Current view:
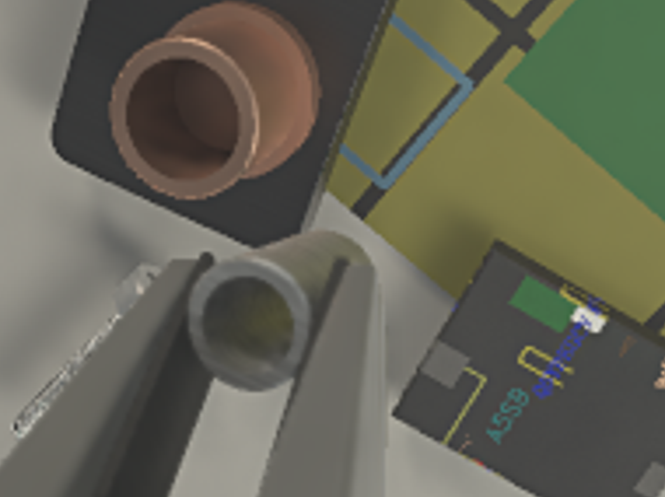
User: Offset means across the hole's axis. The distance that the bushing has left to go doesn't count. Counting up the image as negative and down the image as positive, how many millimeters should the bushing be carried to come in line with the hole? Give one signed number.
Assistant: -18.3 mm
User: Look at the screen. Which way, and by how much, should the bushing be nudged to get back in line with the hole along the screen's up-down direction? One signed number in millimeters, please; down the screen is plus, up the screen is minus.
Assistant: -18.3 mm
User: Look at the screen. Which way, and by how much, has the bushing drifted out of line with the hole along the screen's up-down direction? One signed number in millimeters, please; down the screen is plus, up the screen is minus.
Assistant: +18.3 mm
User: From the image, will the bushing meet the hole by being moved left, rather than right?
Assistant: Yes
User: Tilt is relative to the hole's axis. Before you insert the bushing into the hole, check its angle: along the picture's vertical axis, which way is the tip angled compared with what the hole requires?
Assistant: Down
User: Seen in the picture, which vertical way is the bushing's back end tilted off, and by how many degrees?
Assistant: Up, 12°
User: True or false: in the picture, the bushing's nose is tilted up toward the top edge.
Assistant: False
